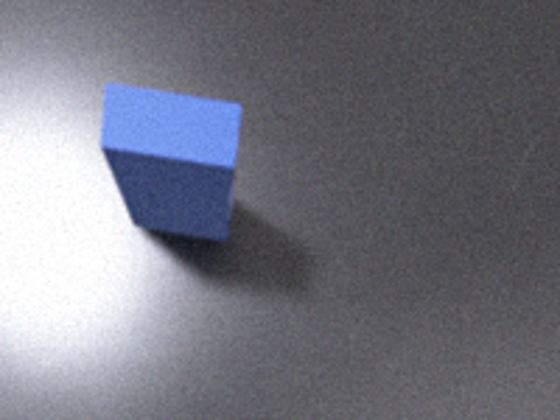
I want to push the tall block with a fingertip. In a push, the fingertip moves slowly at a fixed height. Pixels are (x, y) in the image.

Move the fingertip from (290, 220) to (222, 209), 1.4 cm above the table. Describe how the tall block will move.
It slides along with almost no turn.
